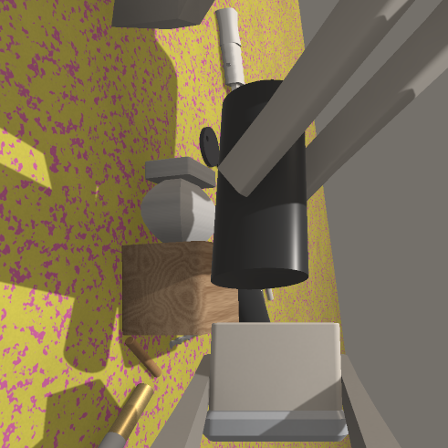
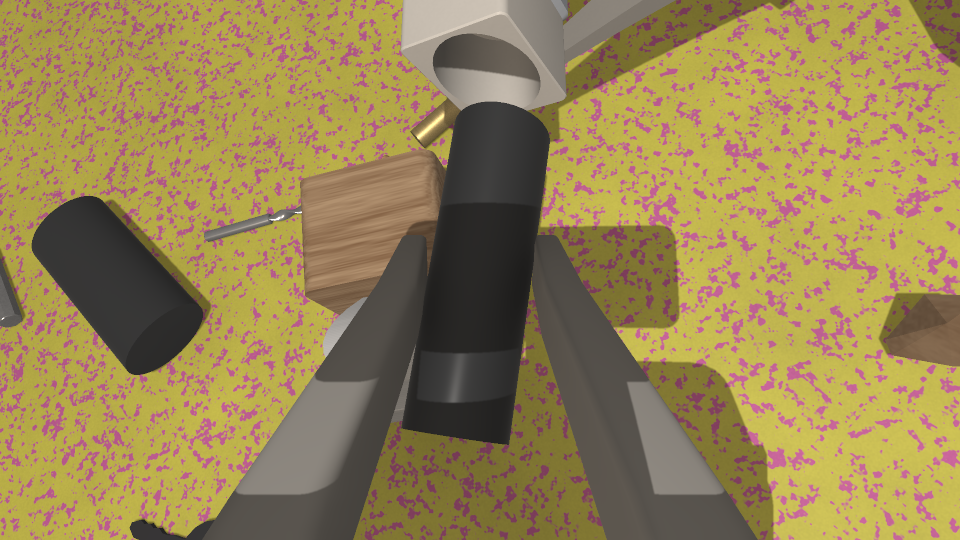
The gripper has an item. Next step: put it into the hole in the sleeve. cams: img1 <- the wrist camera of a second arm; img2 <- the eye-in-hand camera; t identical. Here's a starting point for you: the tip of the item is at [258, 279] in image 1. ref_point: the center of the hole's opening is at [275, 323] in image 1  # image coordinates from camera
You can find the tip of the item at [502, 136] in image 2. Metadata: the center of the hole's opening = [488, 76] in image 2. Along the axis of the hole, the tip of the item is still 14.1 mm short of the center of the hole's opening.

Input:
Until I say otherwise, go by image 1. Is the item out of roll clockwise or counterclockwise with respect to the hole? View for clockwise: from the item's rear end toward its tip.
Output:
Clockwise

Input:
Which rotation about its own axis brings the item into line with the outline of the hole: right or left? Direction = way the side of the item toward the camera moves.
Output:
Right

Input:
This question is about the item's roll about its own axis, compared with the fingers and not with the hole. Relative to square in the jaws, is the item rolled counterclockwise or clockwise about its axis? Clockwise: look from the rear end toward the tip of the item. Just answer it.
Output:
Counterclockwise

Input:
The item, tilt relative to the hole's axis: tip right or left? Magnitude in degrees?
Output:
Left, 0.5°

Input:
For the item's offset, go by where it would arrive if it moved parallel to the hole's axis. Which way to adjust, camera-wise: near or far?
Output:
Far.

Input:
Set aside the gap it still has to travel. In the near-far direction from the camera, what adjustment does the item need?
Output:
Move it farther from the camera.

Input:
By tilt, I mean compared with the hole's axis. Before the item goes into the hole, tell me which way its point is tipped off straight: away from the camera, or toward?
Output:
Toward

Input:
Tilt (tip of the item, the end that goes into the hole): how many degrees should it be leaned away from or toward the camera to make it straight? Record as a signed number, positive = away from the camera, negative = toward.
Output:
9.6°
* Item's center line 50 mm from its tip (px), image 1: [261, 150]
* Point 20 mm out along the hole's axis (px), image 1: [275, 262]
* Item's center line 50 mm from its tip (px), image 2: [471, 337]
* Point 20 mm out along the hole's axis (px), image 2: [488, 149]
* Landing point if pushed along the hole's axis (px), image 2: [501, 86]
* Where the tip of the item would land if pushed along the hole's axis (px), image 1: [258, 323]

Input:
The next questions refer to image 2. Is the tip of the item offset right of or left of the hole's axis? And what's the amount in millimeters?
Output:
Right, 3.4 mm

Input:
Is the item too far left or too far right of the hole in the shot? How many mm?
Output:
Right, 3.4 mm

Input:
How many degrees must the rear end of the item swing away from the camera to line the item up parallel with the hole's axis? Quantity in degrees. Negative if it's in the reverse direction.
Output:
-4.1

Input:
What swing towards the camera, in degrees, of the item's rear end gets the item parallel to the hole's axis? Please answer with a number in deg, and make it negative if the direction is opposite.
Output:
4.1
